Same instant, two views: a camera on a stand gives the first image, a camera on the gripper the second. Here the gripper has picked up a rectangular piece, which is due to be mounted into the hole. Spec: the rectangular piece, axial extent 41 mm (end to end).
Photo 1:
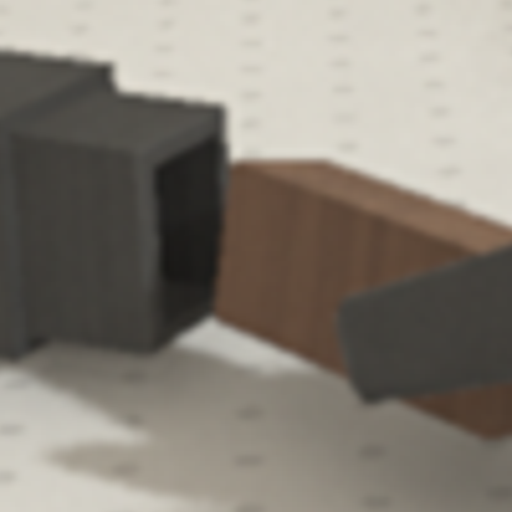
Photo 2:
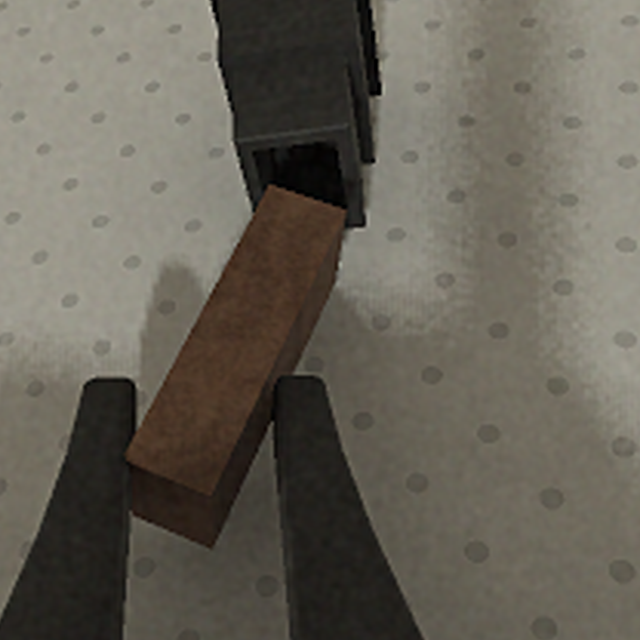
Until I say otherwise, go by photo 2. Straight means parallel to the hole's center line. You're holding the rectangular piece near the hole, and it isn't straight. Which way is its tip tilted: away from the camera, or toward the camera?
toward

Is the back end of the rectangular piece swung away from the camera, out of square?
Yes

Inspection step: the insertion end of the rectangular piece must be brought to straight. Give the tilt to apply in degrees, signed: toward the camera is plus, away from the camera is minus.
-2°

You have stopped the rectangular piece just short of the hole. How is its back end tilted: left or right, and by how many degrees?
Left, 23°

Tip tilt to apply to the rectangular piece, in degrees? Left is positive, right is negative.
+23°

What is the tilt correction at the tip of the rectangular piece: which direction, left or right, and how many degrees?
Left, 23°

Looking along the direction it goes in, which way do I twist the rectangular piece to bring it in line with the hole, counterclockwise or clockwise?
Twist it 12° counterclockwise.

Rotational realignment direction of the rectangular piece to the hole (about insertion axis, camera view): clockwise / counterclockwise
counterclockwise

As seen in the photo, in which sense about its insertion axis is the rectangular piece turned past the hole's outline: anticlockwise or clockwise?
clockwise
